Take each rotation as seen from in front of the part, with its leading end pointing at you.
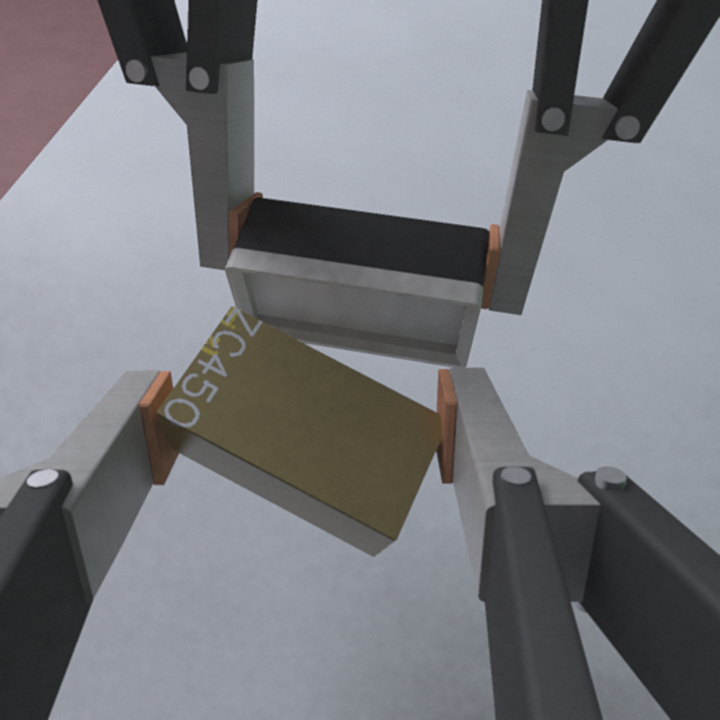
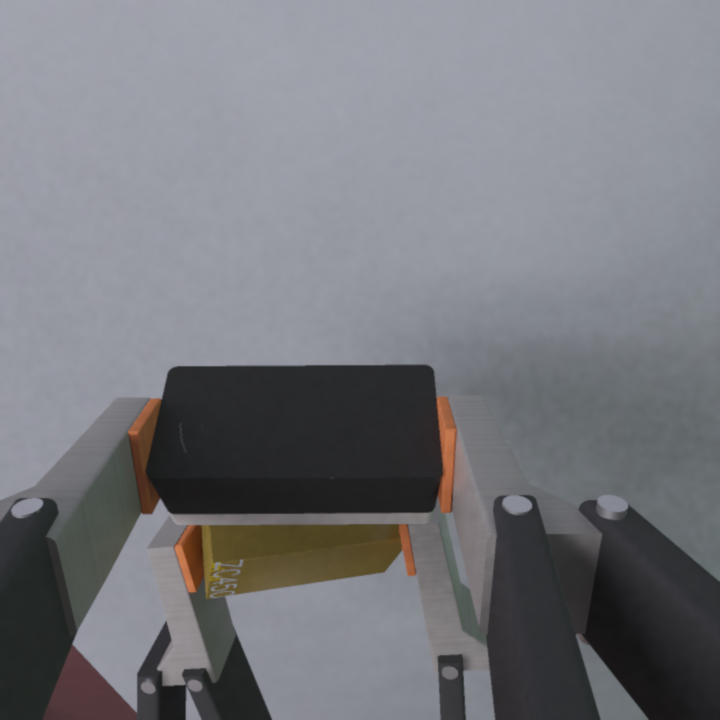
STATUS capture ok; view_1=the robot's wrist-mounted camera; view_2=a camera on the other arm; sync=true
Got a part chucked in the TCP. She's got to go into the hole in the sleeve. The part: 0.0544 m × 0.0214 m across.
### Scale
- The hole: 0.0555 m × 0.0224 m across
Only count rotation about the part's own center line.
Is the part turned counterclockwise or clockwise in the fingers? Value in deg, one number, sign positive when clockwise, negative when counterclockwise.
-12

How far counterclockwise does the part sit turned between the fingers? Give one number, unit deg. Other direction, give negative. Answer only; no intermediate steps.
12
